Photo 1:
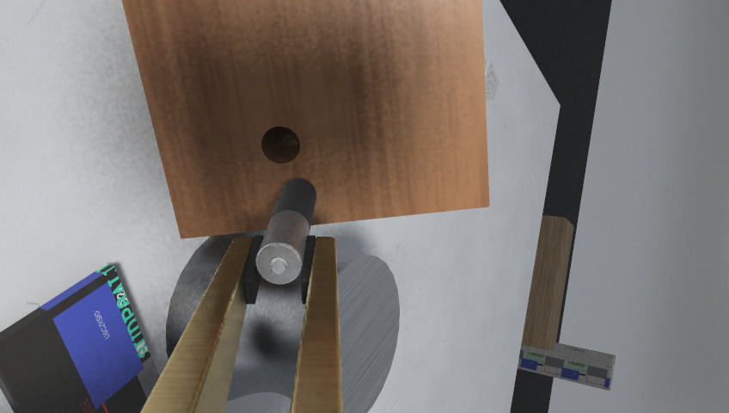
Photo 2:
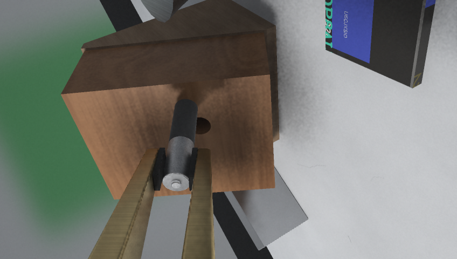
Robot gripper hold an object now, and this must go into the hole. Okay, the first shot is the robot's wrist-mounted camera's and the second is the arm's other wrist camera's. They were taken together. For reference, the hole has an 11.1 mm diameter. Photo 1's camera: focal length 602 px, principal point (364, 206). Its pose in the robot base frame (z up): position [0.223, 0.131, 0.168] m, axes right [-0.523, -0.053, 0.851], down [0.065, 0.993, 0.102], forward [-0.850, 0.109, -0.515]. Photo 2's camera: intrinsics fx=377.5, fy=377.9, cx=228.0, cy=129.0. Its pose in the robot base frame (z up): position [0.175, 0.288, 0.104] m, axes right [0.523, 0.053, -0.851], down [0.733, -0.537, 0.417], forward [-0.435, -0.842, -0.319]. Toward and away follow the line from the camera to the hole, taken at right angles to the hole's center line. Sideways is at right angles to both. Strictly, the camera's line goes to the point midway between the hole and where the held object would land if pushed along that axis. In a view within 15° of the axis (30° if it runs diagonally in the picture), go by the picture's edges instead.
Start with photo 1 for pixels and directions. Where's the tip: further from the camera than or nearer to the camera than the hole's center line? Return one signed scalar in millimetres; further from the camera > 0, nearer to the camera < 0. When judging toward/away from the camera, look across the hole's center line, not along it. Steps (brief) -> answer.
Photo 1: tip at (298, 195), hole at (280, 145)
Photo 2: tip at (186, 107), hole at (199, 126)
Let g be the gap along the axis, d the offset away from photo 1's camera, and s the offset to the right in photo 1
s ≈ 9.8 mm
In photo 1 it looks 10.8 mm out along the axis: 0.3 g + 0.95 d - 0.09 s = 10.8
In photo 2 it looks -7.8 mm out along the axis: 0.67 g - 0.72 d - 0.19 s = -7.8
Solving: g = 3.2 mm, d = 11.3 mm
Final answer: 11.3
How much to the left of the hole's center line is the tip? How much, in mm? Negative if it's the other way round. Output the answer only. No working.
-9.8
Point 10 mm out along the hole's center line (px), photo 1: (275, 155)
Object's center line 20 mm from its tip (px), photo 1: (291, 222)
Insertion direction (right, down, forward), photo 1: [0.00, -0.37, 0.93]
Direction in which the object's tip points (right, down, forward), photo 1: [0.00, -0.37, 0.93]
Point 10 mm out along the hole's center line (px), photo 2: (198, 140)
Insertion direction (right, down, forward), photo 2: [0.00, -0.67, 0.74]
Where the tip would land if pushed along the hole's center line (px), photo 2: (186, 103)
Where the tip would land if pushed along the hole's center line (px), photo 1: (299, 191)
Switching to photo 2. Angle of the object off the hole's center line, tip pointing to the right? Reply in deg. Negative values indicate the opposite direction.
0
